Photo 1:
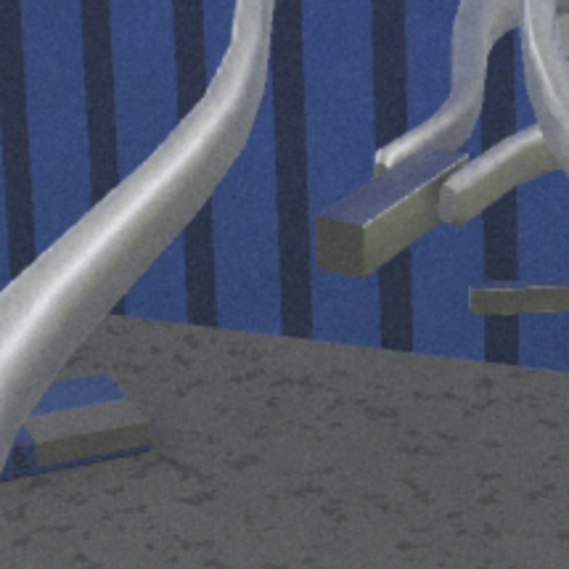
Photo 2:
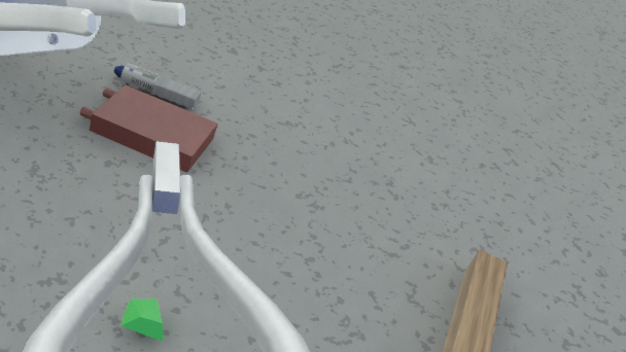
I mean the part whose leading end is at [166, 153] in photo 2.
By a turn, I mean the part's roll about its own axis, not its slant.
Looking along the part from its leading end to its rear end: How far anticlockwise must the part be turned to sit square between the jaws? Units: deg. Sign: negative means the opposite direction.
-7.5
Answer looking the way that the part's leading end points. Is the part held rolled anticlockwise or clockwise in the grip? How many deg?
clockwise, 7.5°
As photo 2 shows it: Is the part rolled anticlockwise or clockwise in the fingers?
clockwise
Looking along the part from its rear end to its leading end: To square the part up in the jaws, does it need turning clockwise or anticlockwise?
anticlockwise
